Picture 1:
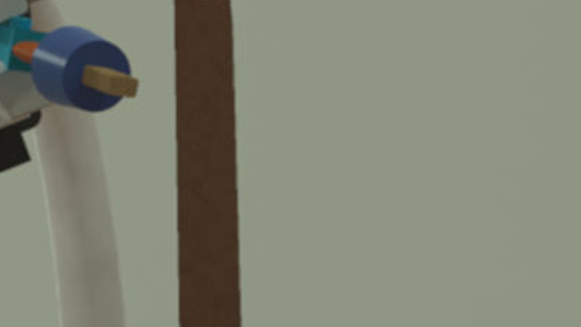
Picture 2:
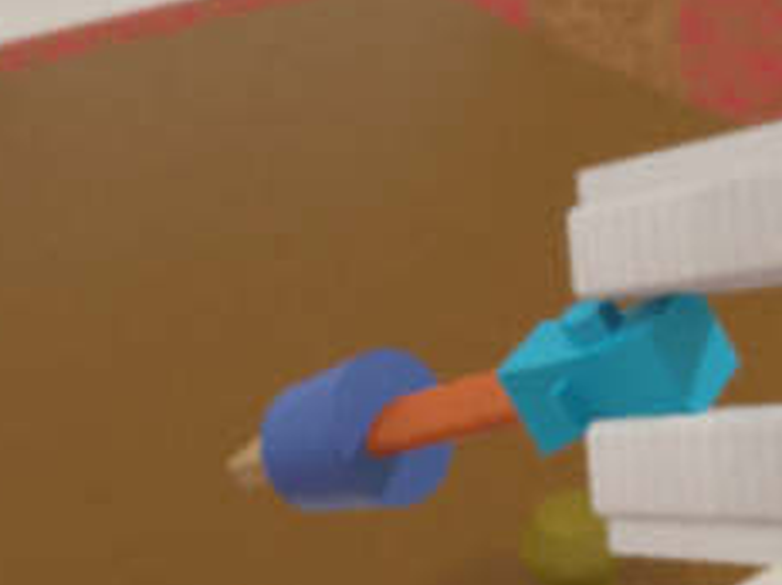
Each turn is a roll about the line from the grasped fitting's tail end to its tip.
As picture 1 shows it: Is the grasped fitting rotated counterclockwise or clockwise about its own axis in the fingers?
clockwise
